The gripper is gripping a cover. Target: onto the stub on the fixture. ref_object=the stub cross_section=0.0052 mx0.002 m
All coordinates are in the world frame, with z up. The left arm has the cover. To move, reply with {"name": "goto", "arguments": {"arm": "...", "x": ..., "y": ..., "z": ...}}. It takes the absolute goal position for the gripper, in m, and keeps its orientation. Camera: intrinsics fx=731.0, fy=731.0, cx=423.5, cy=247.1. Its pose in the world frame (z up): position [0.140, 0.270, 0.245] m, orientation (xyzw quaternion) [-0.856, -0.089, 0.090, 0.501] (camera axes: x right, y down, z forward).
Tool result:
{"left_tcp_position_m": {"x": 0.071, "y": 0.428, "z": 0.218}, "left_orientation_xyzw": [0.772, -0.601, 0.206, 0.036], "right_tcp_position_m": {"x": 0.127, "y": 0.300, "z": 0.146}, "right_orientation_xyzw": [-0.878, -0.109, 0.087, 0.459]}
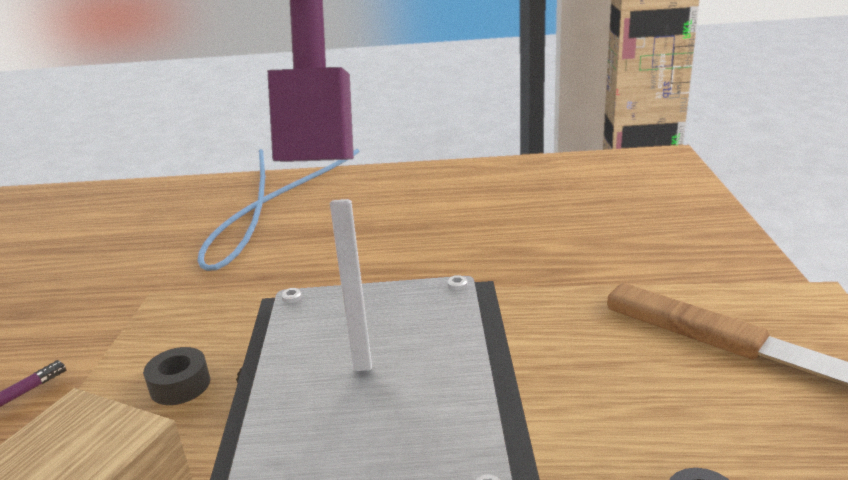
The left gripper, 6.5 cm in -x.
{"name": "goto", "arguments": {"arm": "left", "x": 0.006, "y": 0.428, "z": 0.218}}
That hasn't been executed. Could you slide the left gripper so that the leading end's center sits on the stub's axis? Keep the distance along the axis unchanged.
{"name": "goto", "arguments": {"arm": "left", "x": 0.075, "y": 0.430, "z": 0.218}}
